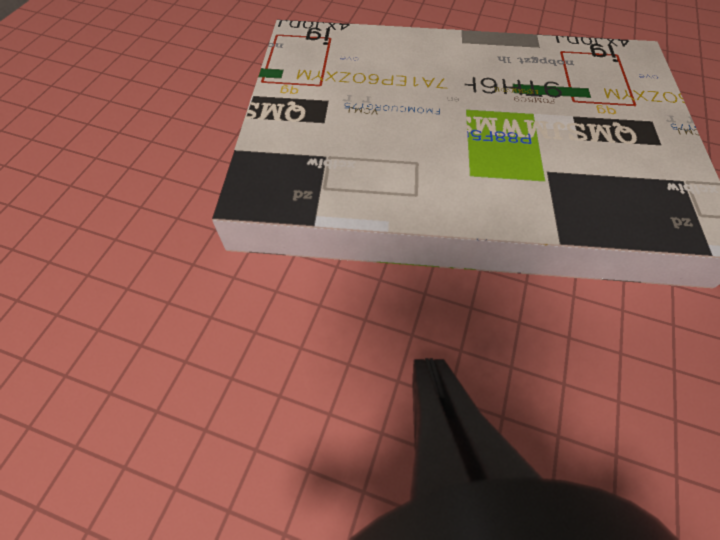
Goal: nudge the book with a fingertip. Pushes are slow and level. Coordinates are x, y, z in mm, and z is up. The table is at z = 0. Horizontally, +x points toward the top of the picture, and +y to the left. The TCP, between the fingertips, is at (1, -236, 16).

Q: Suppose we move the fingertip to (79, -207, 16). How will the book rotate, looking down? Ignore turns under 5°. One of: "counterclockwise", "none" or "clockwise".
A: clockwise

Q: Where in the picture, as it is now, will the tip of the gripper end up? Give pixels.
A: (337, 178)

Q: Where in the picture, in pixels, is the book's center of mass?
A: (464, 135)
